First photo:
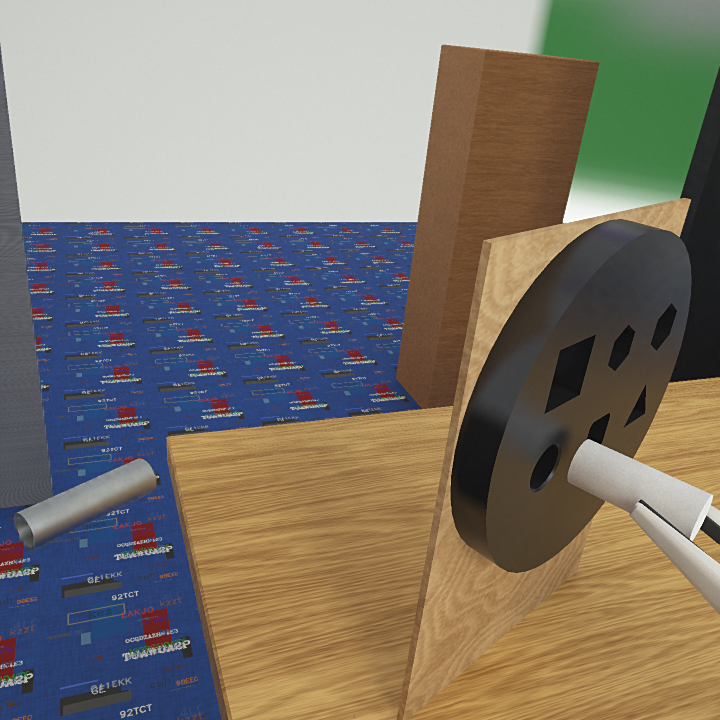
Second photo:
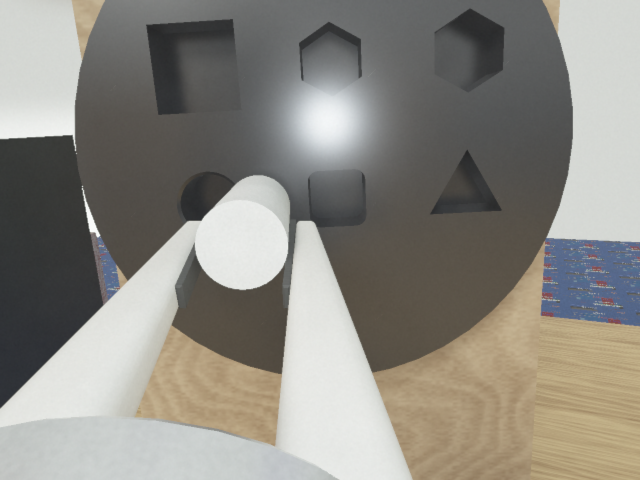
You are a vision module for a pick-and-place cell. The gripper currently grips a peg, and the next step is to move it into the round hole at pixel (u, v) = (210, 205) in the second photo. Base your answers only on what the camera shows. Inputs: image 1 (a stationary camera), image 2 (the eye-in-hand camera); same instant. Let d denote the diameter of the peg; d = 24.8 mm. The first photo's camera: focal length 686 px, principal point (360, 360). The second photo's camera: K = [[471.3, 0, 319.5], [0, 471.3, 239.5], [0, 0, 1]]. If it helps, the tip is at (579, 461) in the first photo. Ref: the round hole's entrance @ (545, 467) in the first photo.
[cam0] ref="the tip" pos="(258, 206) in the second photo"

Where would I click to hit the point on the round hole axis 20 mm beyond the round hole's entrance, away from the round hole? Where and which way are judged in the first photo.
(581, 487)
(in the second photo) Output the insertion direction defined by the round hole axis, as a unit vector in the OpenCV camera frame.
[0.02, -0.24, 0.97]
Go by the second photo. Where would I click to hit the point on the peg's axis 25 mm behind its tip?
(253, 219)
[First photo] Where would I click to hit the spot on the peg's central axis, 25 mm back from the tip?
(625, 483)
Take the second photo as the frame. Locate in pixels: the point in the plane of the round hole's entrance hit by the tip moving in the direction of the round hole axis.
(261, 203)
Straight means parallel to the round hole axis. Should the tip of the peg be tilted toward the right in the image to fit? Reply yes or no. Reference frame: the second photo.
yes
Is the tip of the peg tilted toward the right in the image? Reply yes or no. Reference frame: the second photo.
no
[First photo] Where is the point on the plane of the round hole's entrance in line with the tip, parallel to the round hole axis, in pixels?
(567, 454)
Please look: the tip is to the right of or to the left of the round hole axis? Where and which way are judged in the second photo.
Right
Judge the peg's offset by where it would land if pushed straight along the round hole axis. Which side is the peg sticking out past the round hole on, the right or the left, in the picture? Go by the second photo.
right
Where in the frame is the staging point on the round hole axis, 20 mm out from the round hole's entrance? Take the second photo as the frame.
(197, 214)
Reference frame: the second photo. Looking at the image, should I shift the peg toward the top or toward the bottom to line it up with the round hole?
Shift it toward the bottom of the image.
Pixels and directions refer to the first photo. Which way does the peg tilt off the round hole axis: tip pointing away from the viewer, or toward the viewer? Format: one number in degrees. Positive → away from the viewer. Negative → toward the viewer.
-3.2
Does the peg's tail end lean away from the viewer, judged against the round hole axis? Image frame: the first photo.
Yes
